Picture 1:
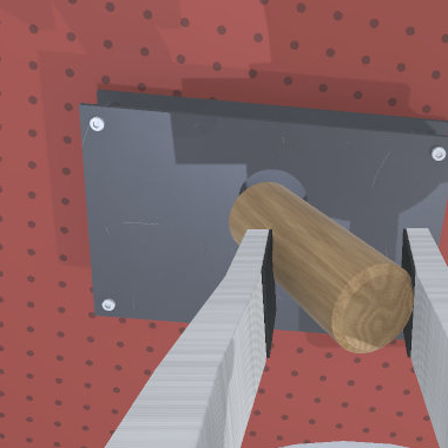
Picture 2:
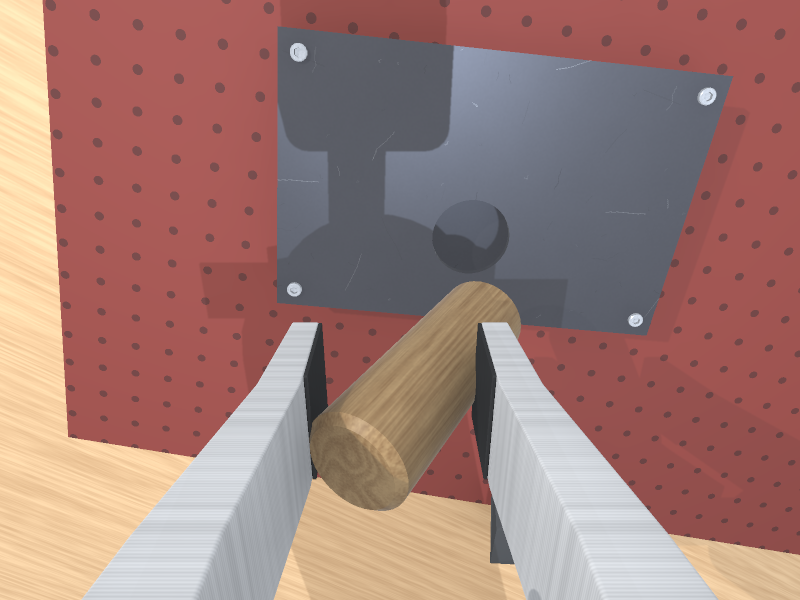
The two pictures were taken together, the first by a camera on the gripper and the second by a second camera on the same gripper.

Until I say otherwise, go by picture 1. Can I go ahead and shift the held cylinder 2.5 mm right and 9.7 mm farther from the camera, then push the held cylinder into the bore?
No. Swing the held cylinder's rear end 28° left and 10° farther from the camera, pivoting on its tip. Then make that move, and push it straight in.
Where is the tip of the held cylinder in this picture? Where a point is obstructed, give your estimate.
[261, 215]
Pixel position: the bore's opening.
[272, 201]
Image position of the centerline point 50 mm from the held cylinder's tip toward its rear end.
[354, 292]
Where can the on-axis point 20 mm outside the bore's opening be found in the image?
[267, 228]
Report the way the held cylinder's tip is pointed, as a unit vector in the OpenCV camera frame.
[-0.49, -0.33, 0.81]
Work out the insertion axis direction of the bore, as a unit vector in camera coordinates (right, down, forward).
[0.01, -0.42, 0.91]
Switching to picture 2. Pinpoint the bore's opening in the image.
[470, 237]
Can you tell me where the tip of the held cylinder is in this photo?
[483, 316]
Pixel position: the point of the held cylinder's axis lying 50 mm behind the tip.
[380, 434]
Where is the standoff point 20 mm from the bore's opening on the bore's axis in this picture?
[479, 262]
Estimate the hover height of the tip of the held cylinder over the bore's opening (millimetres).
31.6 mm
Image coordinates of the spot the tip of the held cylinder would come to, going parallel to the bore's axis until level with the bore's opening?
[469, 269]
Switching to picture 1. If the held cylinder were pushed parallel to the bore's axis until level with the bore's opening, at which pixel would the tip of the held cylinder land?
[271, 173]
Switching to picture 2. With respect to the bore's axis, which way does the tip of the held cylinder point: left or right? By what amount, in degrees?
Right, 29°
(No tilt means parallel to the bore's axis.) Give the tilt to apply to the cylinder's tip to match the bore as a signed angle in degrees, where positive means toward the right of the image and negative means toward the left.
-29°
